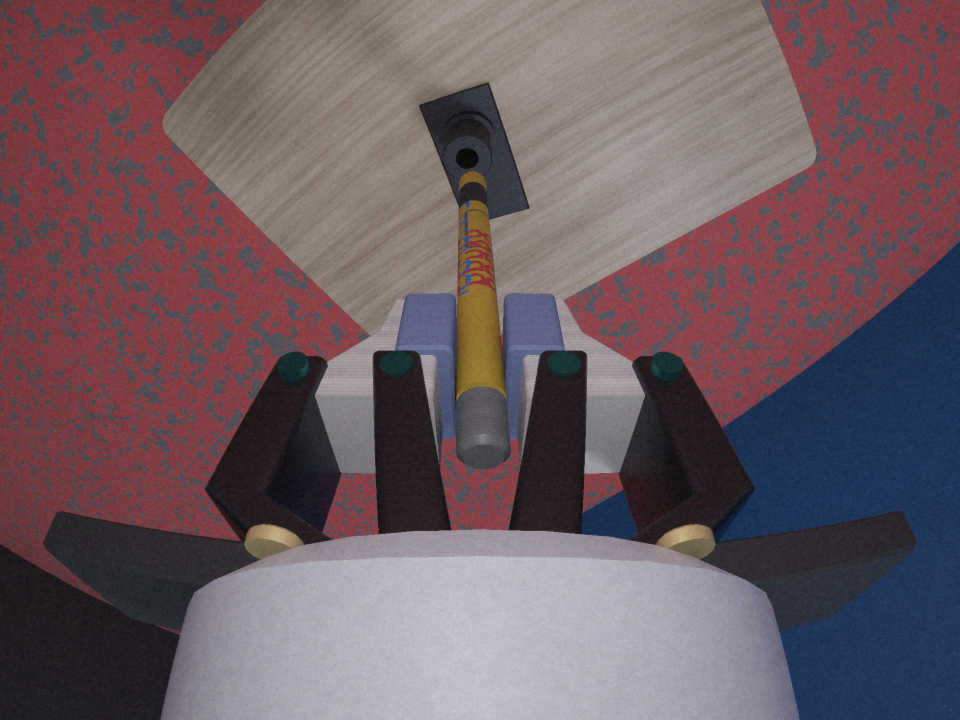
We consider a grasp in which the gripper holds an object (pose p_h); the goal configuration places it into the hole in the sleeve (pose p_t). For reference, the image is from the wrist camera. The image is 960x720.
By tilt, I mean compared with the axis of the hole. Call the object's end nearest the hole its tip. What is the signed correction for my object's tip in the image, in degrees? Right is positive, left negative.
2°

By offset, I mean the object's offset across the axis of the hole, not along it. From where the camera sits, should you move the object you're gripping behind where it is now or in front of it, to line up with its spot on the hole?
Behind

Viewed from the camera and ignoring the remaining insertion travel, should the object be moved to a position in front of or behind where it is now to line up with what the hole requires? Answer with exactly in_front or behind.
behind

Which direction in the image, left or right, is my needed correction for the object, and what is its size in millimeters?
Left, 2 mm

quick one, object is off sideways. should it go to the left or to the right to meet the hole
to the left
